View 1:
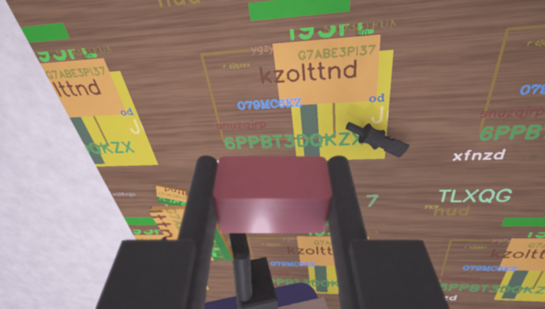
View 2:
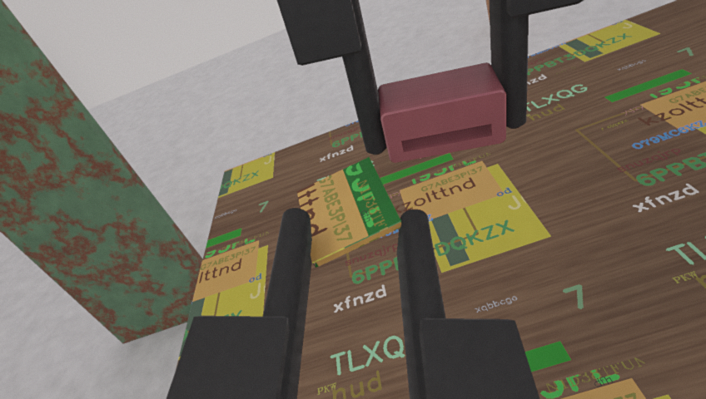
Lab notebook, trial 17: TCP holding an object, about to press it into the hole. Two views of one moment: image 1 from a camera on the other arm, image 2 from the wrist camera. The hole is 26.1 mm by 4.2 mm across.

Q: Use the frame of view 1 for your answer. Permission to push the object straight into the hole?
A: No. Swing the object's rear end 12° left and 7° farther from the camera, pivoting on its leading end. Turn it 9° clockwise, as seen from its rear end. Move the object 33 mm right and 10 mm closer to the camera. Then push it straight in.
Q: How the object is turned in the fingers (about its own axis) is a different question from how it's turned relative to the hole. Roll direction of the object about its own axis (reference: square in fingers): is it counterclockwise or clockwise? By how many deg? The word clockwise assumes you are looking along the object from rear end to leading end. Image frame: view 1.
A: counterclockwise, 23°
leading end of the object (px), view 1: (177, 207)
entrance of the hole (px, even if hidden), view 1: (273, 204)
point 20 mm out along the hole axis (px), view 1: (272, 237)
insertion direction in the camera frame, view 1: [0.00, -0.74, -0.67]
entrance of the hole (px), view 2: (446, 138)
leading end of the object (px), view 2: (334, 176)
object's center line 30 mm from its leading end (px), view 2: (356, 239)
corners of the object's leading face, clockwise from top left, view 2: (296, 191), (368, 156), (371, 161), (300, 196)
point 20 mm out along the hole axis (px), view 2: (458, 182)
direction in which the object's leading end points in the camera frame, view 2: [-0.22, -0.56, 0.80]
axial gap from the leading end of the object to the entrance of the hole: 5 mm
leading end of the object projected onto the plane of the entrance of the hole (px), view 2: (334, 166)
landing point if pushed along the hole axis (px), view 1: (175, 198)
